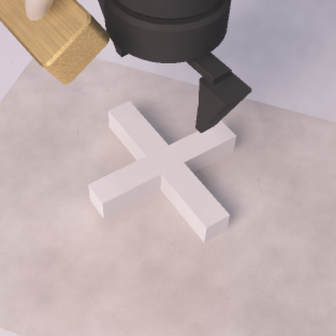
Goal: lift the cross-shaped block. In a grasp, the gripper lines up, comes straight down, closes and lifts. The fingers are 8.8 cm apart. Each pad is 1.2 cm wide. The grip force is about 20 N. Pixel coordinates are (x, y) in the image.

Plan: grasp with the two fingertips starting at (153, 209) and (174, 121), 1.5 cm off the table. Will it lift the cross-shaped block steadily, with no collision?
Yes
